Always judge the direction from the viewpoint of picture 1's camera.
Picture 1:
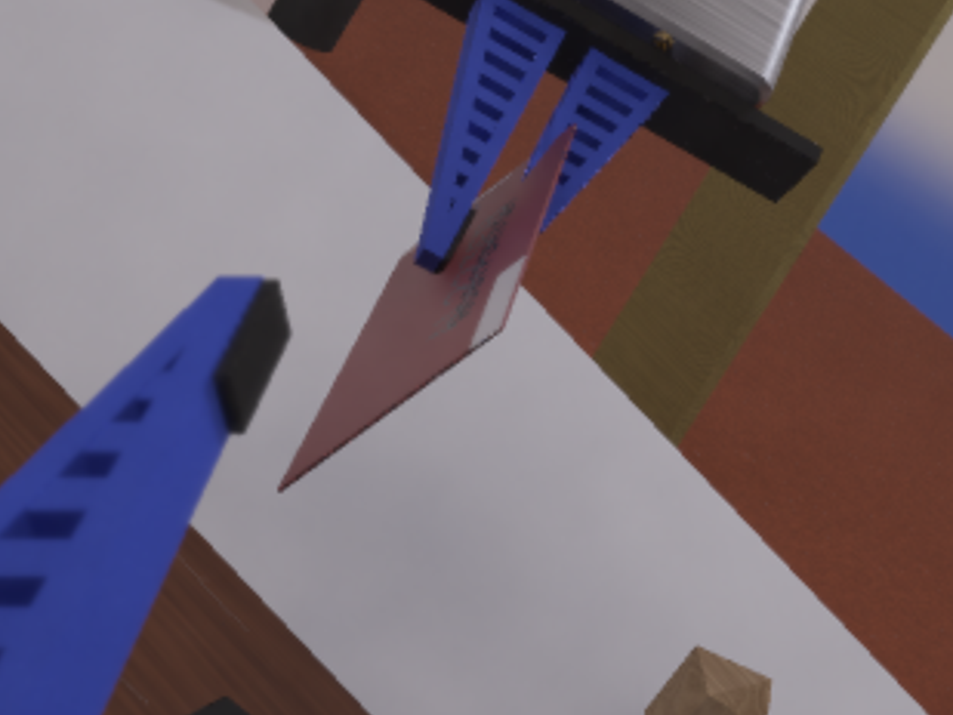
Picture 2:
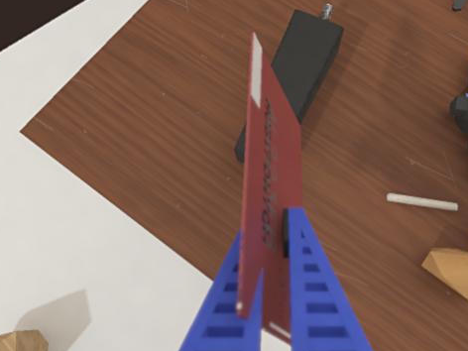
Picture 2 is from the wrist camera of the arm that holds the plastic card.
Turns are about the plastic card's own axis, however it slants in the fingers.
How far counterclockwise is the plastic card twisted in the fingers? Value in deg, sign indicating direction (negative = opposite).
-18
